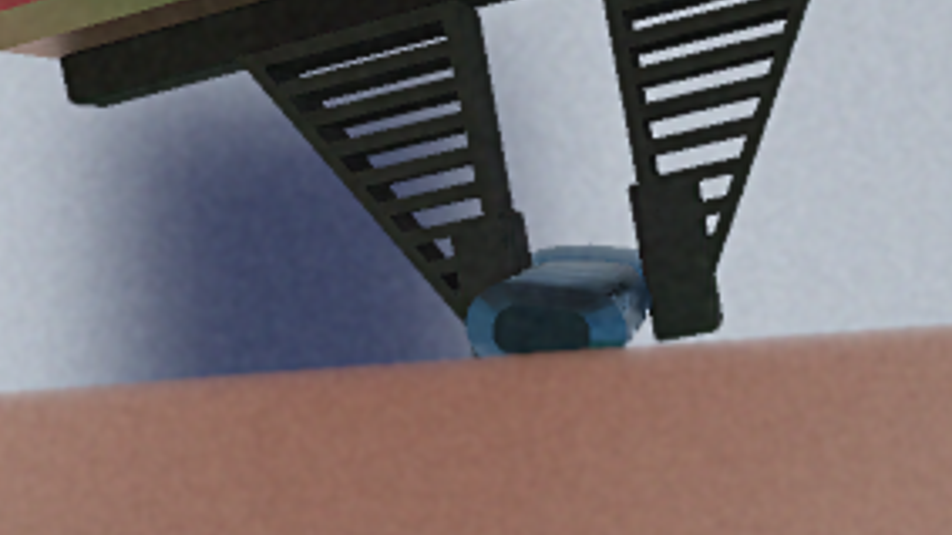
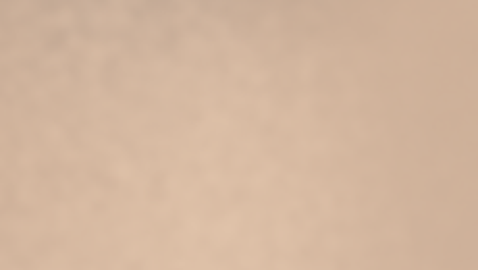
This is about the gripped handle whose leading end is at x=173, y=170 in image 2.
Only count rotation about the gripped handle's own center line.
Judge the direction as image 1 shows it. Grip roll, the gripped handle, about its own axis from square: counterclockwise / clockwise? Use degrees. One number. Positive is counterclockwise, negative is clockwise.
-19

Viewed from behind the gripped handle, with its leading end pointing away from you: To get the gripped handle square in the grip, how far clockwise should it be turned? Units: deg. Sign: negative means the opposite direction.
+19

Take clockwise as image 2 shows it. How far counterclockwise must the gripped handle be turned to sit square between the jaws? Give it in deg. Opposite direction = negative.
-19

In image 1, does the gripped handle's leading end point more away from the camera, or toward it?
Toward
